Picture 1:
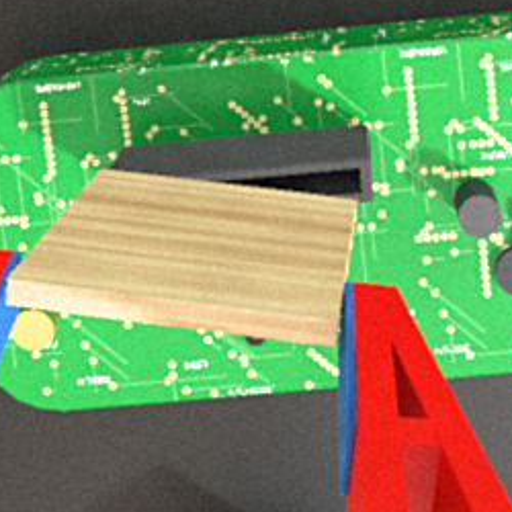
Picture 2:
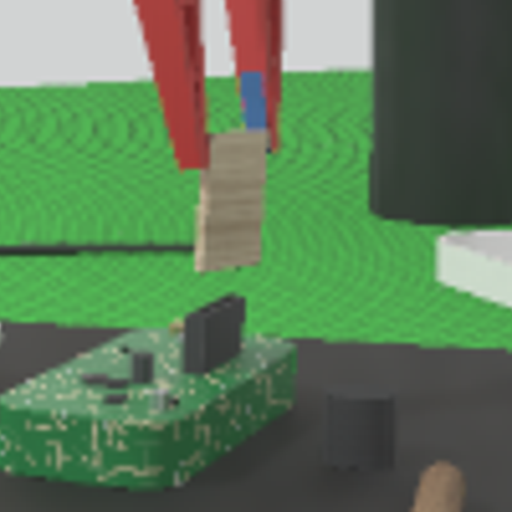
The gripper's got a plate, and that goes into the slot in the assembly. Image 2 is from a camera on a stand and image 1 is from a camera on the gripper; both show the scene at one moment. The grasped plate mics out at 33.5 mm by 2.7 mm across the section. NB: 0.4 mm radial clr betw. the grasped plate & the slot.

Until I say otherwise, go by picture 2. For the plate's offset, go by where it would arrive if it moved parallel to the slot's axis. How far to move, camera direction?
1 mm away from the camera.

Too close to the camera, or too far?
Too close.

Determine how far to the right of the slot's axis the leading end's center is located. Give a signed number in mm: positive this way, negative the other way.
+3

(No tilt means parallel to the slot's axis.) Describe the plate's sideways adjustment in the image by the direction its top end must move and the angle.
Left, 2°

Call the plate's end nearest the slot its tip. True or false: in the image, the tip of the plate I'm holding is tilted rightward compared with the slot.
False

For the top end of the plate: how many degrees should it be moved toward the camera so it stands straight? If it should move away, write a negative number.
+2°

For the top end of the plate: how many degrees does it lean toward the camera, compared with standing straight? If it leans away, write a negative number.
-2°

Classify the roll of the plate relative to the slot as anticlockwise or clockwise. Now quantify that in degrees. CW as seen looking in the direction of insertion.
Clockwise, 12 deg

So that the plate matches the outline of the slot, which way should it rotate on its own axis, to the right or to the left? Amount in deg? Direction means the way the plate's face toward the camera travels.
Right, 12 deg
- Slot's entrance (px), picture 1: x=236, y=191
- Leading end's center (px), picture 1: x=227, y=193
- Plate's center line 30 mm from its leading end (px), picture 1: x=185, y=279
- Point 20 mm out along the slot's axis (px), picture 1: x=222, y=243
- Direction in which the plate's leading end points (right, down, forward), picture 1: [0.08, -0.09, 0.99]
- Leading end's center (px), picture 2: x=227, y=268
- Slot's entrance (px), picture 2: x=215, y=305
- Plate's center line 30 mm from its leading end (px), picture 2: x=234, y=163
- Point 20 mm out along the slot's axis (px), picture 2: x=217, y=235
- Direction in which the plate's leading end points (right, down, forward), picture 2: [-0.07, 1.00, -0.01]
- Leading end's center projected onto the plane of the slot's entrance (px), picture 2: x=226, y=306
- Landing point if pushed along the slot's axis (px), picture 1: x=234, y=168

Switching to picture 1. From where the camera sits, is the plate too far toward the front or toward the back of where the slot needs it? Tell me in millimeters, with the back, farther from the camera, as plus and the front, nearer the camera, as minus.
-3 mm

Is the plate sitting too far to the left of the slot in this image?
Yes

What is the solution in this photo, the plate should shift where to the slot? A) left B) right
B
